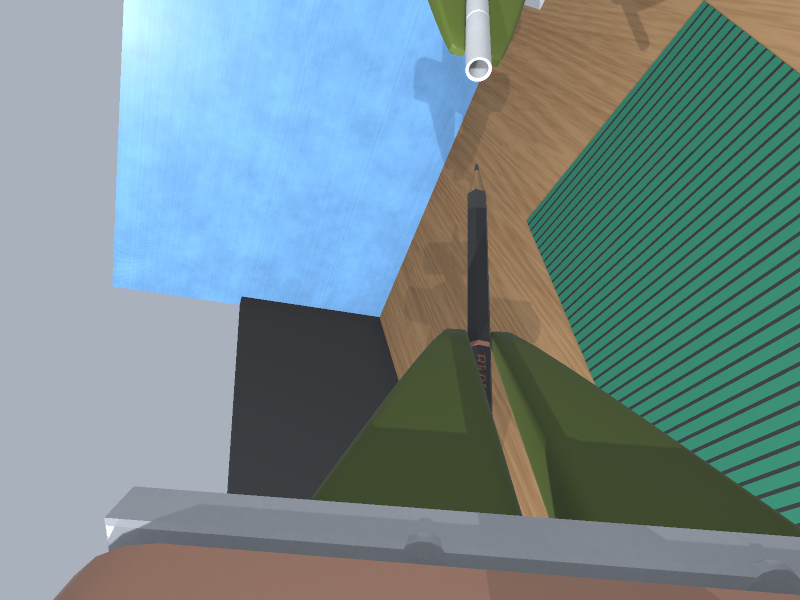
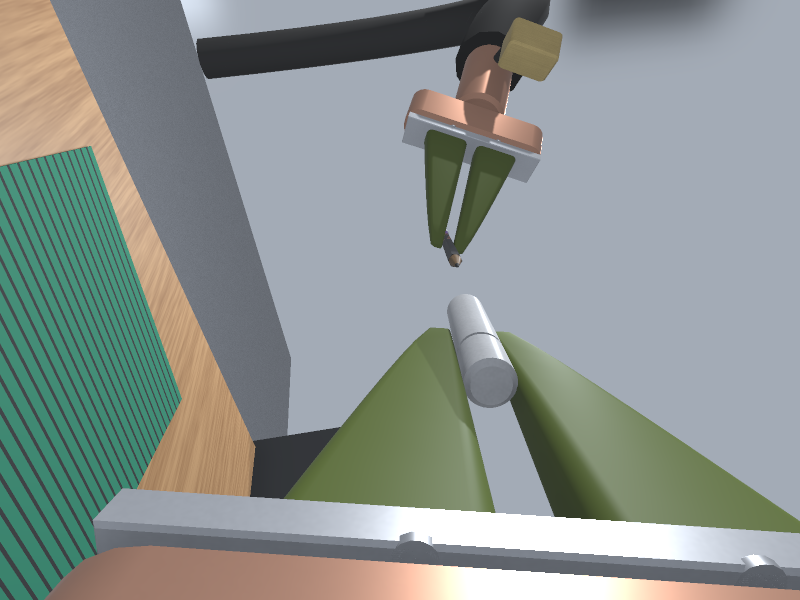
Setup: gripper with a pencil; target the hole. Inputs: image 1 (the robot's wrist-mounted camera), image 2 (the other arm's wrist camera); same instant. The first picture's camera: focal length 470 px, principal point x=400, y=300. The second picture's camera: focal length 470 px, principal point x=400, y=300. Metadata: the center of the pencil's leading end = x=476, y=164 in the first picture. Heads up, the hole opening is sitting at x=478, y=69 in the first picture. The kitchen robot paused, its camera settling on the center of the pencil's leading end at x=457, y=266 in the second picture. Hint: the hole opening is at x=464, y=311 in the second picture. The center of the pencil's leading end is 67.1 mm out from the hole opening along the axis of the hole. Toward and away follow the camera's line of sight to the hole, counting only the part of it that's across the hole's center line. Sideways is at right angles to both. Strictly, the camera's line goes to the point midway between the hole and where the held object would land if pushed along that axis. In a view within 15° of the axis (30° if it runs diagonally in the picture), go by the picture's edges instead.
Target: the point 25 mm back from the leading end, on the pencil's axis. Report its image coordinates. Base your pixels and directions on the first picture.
x=477, y=213

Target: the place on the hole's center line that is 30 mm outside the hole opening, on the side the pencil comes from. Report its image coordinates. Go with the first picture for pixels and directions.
x=479, y=110

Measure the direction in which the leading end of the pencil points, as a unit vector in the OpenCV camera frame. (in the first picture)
[0.08, -0.85, 0.52]

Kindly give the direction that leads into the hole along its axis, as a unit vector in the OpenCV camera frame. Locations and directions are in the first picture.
[0.07, -0.85, 0.52]

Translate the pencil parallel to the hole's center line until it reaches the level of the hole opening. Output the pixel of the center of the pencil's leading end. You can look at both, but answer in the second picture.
x=474, y=304

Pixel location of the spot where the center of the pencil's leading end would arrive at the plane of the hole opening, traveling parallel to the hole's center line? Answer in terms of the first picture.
x=474, y=62

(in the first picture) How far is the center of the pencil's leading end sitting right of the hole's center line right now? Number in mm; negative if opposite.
-1.7

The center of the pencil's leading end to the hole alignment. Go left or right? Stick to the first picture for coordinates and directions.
right

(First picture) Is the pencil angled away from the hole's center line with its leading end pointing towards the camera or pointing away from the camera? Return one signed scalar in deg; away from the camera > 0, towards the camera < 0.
0.0

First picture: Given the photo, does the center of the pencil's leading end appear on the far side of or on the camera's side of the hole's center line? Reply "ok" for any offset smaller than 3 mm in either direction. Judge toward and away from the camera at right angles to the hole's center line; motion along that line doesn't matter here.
camera's side

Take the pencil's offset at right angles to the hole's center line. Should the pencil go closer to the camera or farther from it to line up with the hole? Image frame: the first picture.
Farther
